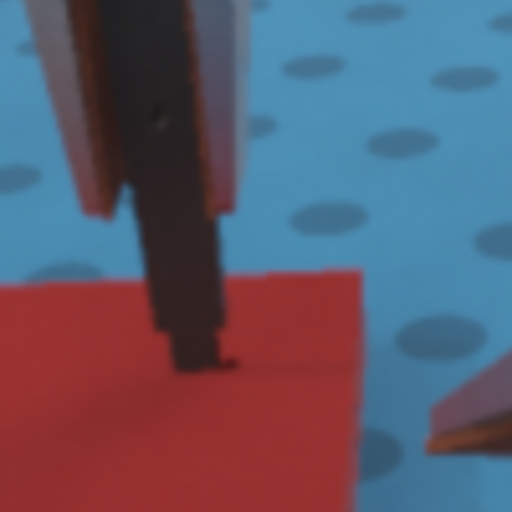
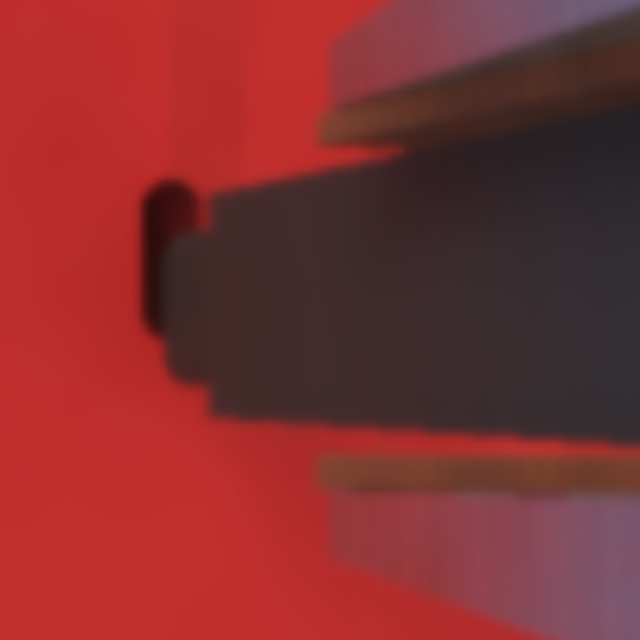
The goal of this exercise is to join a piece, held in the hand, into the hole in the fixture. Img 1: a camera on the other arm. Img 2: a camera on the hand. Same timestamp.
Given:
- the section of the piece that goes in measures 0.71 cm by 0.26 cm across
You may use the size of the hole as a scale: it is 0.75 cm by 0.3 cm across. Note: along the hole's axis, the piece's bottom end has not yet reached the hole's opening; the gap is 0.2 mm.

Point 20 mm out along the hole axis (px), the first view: (197, 232)
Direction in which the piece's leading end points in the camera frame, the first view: [0.10, 0.78, 0.62]
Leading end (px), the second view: (188, 310)
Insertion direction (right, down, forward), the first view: [0.10, 0.78, 0.62]
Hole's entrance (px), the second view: (171, 260)
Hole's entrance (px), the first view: (214, 365)
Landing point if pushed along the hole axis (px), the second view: (187, 310)
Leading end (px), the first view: (197, 368)
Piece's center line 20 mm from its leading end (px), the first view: (179, 234)
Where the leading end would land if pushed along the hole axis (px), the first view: (197, 369)
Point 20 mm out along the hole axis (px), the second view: (353, 240)
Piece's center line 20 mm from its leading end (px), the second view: (373, 297)
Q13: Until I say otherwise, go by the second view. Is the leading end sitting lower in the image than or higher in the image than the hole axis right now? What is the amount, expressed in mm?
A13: 2.4 mm lower
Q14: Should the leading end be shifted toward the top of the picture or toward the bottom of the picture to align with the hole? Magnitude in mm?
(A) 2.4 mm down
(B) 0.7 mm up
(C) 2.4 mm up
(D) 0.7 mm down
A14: C
